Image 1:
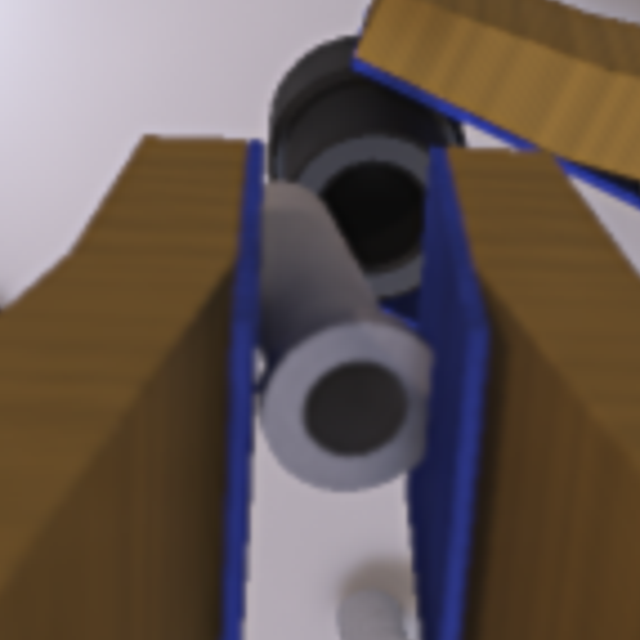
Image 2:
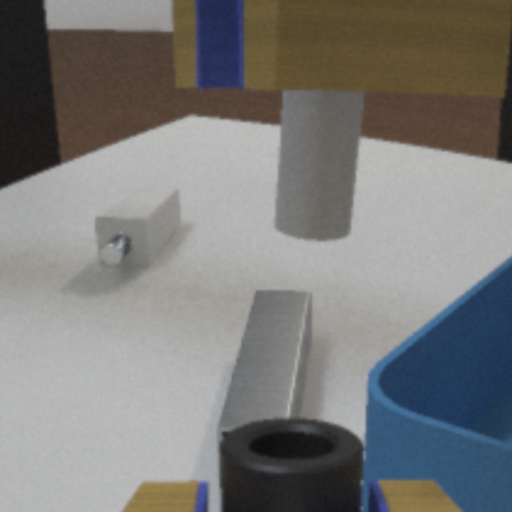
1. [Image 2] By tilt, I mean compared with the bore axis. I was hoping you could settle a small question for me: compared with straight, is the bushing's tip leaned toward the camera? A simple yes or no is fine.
No
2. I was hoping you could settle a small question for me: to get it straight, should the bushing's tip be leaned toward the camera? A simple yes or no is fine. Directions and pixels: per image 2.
Yes
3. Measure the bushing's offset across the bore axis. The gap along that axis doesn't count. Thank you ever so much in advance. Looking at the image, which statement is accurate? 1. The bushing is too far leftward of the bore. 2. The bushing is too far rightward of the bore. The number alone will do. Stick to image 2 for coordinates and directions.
2
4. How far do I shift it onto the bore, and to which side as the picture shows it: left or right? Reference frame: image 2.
2 mm to the left
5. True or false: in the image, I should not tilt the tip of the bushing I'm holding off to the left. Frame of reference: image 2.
True
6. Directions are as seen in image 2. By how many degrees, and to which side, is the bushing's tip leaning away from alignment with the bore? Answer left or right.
4 degrees, left
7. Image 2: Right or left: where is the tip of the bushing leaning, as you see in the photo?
left
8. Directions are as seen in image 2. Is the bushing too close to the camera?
No.
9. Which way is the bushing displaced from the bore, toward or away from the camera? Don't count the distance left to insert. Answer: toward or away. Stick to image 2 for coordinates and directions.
away
